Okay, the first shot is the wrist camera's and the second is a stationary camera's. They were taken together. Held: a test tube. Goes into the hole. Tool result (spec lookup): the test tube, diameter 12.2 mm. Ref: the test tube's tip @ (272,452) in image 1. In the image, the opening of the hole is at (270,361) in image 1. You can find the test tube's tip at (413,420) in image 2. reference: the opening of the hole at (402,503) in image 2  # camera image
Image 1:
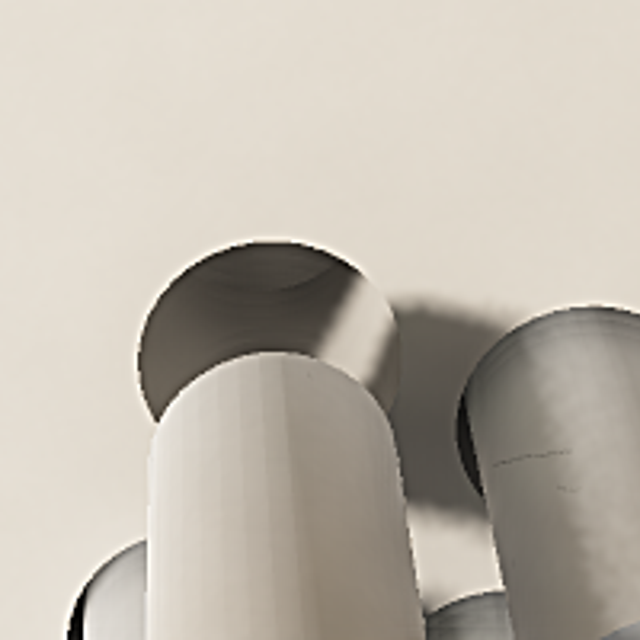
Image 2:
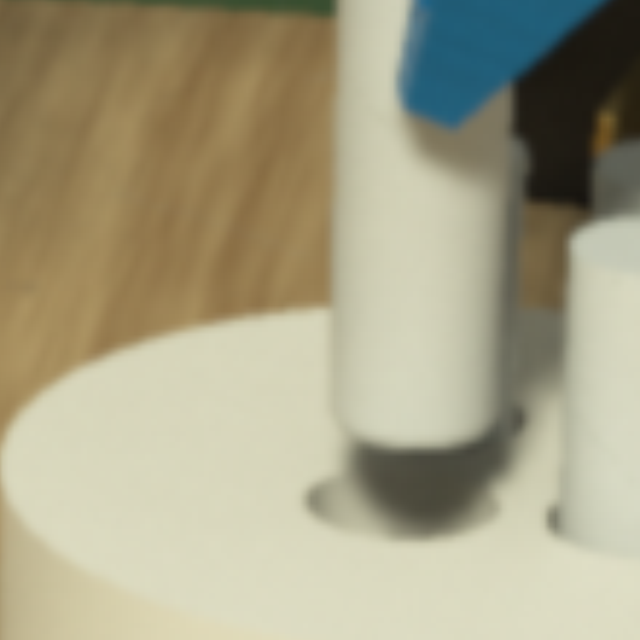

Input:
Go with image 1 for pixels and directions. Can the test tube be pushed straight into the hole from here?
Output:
Yes. It's lined up and straight, so guide it straight in.
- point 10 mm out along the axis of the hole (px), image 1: (279,492)
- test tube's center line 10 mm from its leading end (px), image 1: (282,599)
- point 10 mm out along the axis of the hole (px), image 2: (406,371)
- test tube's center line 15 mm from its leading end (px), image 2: (419,220)
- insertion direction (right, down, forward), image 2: [-0.04, 0.91, 0.40]
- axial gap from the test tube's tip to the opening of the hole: 6.4 mm
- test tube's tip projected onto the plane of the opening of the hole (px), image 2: (410,504)
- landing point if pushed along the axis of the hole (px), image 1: (267,371)

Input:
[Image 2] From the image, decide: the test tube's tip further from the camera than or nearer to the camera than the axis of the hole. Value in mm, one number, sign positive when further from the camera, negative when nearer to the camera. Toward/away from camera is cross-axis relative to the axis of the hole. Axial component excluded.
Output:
-0.1
